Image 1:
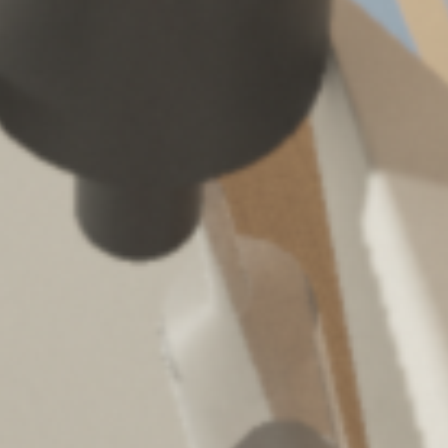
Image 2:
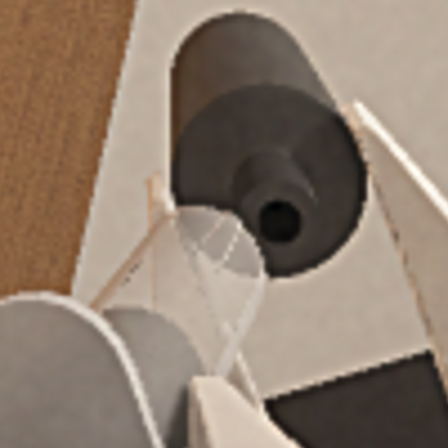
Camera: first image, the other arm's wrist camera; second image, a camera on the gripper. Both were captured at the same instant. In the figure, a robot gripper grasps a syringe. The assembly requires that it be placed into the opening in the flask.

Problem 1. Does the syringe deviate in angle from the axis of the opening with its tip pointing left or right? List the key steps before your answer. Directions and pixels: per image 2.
Tip at (230,224)
50 mm back along its center line: (129,389)
If it were straight, that would be at (257,400)
The difference has a component of 124.3 px left
At about 9.89 px/mm, that's 124.3 / 9.89 = 12.6 mm
Its back end leans asin(12.6 / 50) = 15° that way, so its tip points right
Answer: right
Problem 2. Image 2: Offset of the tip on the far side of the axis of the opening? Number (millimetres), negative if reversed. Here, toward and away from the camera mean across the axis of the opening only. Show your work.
Image 2: tip at (230,224), opening at (279,222)
Image 1: tip at (206,195), opening at (138,201)
Let g be the gap along the axis, d the offset away from image 2's camera, and s the offset to the right in image 2
s ≈ -7.0 mm
In image 2 it looks -1.4 mm out along the axis: 0.34 g + 0.94 d + 0.06 s = -1.4
In image 1 it looks -0.7 mm out along the axis: 0.67 g + 0.73 d + 0.12 s = -0.7
Solving: g = 2.2 mm, d = -1.8 mm
Answer: -1.8
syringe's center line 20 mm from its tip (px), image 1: (241,332)
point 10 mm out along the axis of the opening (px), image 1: (134,283)
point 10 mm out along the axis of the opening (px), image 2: (286,247)
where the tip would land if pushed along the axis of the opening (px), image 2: (229,218)
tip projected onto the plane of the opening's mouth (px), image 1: (208,178)
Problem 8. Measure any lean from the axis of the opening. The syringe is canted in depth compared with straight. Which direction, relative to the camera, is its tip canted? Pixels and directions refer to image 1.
Toward the camera
